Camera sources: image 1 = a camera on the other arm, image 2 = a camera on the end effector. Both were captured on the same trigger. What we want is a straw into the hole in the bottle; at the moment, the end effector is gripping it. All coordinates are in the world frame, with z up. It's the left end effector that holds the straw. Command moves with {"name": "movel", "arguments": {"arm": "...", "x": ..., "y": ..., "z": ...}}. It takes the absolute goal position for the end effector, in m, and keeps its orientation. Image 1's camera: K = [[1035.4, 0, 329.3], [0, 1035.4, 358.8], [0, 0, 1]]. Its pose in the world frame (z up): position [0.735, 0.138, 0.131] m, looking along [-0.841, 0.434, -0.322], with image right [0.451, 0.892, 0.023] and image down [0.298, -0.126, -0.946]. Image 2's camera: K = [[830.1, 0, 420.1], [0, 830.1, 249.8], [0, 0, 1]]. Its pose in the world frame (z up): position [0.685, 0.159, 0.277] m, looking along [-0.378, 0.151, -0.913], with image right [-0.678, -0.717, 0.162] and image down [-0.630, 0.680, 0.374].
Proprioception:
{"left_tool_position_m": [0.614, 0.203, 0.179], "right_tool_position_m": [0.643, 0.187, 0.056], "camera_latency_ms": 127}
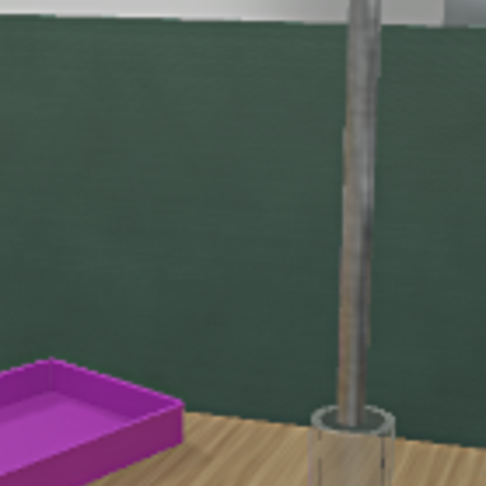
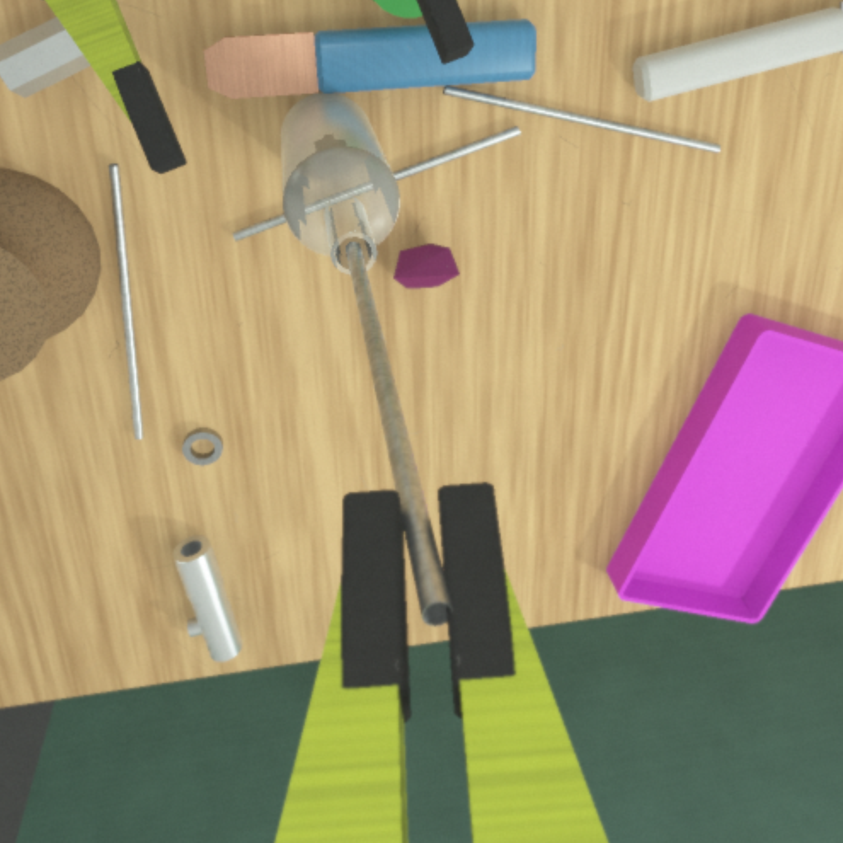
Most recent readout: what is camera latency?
127 ms
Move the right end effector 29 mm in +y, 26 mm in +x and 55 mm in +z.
{"name": "movel", "arguments": {"arm": "right", "x": 0.669, "y": 0.216, "z": 0.111}}
